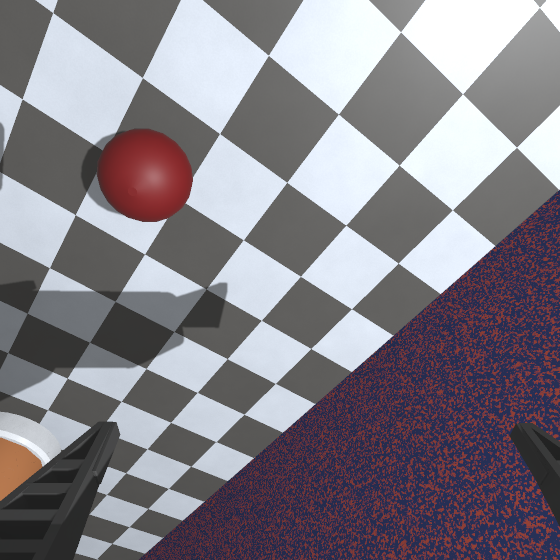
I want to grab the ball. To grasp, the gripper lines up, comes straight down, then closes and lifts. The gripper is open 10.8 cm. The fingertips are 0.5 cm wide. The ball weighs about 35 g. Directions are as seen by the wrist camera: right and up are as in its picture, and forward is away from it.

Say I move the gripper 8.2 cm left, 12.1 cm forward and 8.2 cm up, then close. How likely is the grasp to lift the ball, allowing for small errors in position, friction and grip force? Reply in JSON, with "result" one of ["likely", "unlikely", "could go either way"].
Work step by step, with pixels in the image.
Open fingertips: (64, 208) and (249, 210)
Their height above the table: 1.5 cm
Way in: clear.
The fingers overlap it by 2.3 cm from their tips.
They only catch its edge, so the first finger pushes it aside.
Answer: {"result": "unlikely"}
